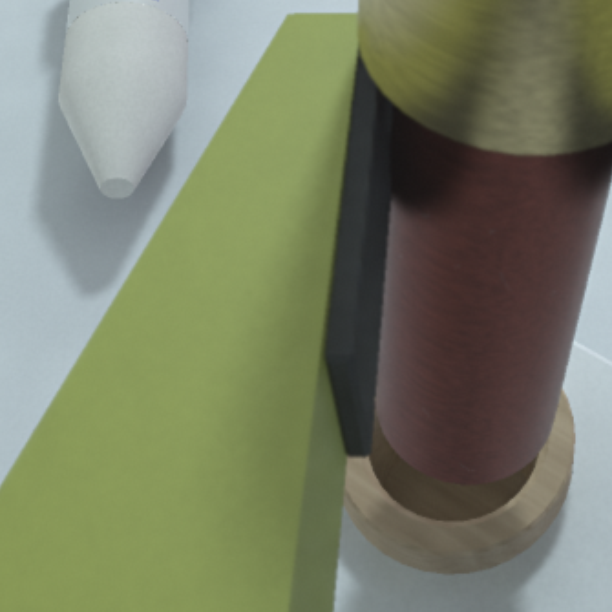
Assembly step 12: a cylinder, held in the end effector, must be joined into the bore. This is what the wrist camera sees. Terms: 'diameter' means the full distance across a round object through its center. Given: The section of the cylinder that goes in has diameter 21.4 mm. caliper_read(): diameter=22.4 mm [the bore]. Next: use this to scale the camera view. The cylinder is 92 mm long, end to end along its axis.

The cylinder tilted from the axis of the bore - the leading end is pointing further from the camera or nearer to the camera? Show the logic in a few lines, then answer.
Leading end at x=466, y=398
50 mm back along its center line: x=508, y=111
If it were straight, that would be at x=462, y=125
The difference has a component of 14.2 px further from the camera
At about 8.35 px/mm, that's 14.2 / 8.35 = 1.7 mm
Its top leans asin(1.7 / 50) = 2° that way, so its leading end points nearer to the camera
Answer: Nearer
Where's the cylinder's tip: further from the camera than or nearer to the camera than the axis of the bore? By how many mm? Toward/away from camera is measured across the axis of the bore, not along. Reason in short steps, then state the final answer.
Leading end at x=466, y=398, bore at x=453, y=431
Gap along the axis ≈ 14.4 mm
Pushed straight in, it lands at x=467, y=454
Its miss has a component of 23.8 px nearer to the camera
Scale that way ≈ 7.48 px/mm
Offset = 23.8 / 7.48 = 3.2 mm
Answer: 3.2 mm nearer
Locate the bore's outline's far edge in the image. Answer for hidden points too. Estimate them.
x=452, y=352
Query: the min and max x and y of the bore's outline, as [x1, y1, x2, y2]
[366, 353, 540, 517]
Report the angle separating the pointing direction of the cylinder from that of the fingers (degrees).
93
